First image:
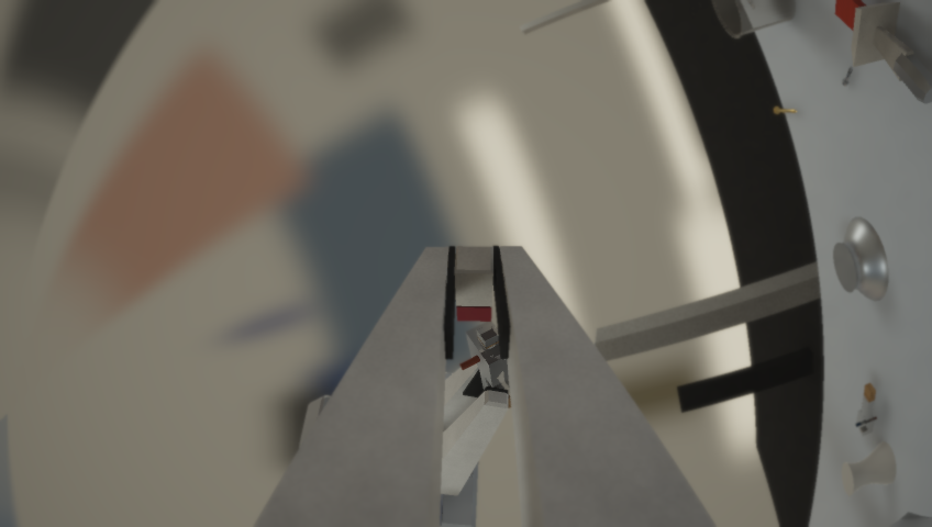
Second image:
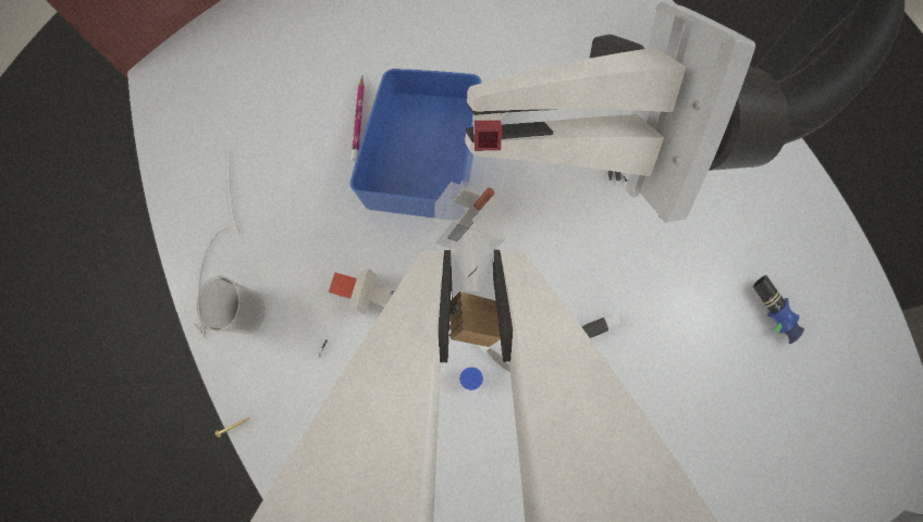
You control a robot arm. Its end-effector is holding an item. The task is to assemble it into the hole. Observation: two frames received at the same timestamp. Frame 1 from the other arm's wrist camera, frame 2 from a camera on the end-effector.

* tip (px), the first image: [488, 331]
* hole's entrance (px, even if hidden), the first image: [474, 308]
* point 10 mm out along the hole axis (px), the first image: [475, 326]
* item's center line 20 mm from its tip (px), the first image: [492, 359]
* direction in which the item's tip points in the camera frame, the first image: [-0.14, -0.72, -0.68]
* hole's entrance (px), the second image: [488, 140]
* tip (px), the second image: [466, 189]
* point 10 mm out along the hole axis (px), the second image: [489, 153]
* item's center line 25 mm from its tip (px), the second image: [470, 241]
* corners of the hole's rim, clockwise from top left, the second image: [478, 131], [498, 131], [497, 148], [478, 148]
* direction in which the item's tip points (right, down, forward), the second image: [-0.04, -0.81, 0.58]
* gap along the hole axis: 27 mm
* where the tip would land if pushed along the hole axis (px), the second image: [465, 150]
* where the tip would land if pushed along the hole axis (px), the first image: [489, 287]
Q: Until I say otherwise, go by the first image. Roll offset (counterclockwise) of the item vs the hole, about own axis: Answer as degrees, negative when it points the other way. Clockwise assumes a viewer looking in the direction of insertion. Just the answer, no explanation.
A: -31
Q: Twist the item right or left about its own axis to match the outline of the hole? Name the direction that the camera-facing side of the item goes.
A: left
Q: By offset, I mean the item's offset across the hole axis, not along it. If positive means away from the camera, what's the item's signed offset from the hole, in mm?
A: +9 mm
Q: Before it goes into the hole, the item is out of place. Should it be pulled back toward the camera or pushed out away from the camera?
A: Pulled back
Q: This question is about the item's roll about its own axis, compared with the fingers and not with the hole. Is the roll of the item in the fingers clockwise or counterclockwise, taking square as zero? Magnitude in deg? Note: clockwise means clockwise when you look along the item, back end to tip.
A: 31° clockwise
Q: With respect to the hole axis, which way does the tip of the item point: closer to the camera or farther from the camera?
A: farther
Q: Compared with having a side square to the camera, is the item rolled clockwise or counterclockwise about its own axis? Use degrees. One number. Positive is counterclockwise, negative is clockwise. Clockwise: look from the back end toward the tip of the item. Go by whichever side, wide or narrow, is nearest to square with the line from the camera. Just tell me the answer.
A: -23
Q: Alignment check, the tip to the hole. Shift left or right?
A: left
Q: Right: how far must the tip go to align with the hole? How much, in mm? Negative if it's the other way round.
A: -5
